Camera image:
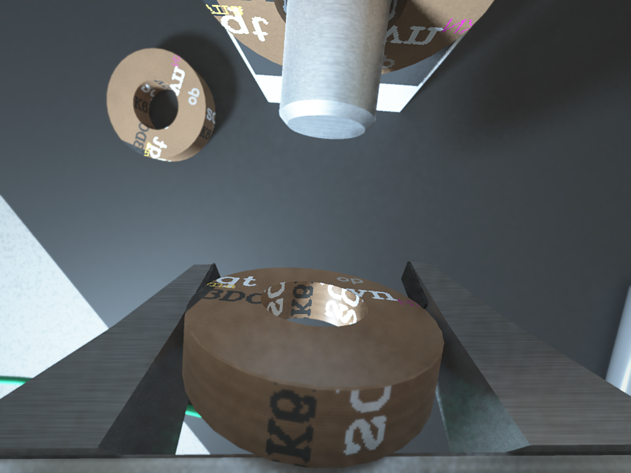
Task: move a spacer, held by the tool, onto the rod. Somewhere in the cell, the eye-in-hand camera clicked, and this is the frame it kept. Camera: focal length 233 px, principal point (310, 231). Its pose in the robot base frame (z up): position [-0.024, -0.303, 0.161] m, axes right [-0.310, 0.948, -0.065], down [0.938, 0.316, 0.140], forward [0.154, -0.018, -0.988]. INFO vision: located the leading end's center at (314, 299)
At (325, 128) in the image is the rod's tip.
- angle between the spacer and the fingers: 56 deg
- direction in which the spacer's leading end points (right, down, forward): [0.10, -0.99, -0.11]
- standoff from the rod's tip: 45.0 mm
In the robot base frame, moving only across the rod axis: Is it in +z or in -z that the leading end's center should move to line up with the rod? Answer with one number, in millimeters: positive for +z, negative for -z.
2.5
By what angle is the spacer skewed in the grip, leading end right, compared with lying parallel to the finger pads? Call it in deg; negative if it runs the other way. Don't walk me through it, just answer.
6
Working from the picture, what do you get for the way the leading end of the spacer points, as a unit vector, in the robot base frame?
[-0.98, -0.21, -0.04]
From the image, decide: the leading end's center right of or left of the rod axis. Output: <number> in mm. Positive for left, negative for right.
-1.5
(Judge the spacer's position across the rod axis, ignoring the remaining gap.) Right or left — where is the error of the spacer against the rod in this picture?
Right
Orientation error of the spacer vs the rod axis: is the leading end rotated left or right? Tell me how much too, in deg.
0 deg
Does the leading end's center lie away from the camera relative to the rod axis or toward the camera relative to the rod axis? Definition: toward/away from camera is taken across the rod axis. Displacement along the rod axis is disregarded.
away
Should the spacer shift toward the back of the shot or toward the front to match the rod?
Toward the front
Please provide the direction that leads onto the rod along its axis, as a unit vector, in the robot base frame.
[-0.98, -0.22, 0.00]
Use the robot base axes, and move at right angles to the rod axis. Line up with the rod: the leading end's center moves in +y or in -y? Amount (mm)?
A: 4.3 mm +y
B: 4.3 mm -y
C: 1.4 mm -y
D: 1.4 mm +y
C
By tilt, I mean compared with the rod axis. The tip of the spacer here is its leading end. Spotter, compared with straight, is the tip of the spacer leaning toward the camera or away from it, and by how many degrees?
Away from the camera, 2°
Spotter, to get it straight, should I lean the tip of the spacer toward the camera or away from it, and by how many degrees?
Toward the camera, 2°
